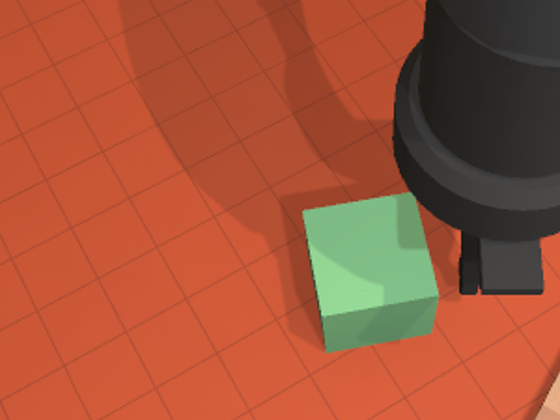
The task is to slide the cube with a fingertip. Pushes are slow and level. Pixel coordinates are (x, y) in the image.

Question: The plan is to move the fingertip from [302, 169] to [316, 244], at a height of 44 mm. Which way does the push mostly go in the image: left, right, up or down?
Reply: down

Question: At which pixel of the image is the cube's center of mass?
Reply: [368, 274]

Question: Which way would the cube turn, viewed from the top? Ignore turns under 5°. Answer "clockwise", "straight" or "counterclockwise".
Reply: counterclockwise
